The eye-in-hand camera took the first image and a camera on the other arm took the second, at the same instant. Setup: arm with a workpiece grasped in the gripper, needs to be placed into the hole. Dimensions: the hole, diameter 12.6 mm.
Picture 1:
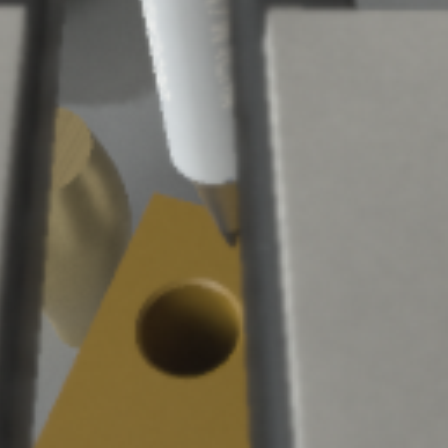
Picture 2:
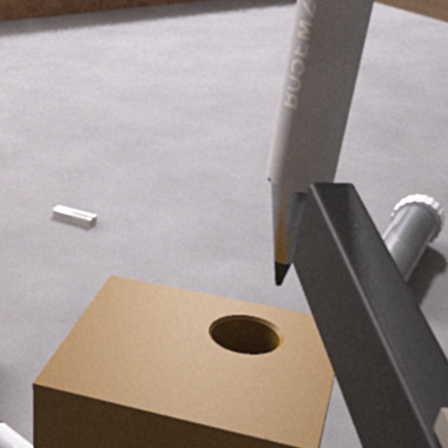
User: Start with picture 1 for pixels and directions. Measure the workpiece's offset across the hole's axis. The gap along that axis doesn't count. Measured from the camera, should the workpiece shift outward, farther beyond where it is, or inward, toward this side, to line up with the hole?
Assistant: Inward
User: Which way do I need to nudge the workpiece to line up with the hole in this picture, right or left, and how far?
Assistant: Left, 7 mm
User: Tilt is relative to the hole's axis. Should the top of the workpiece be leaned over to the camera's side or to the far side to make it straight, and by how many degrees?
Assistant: To the camera's side, 2 degrees.
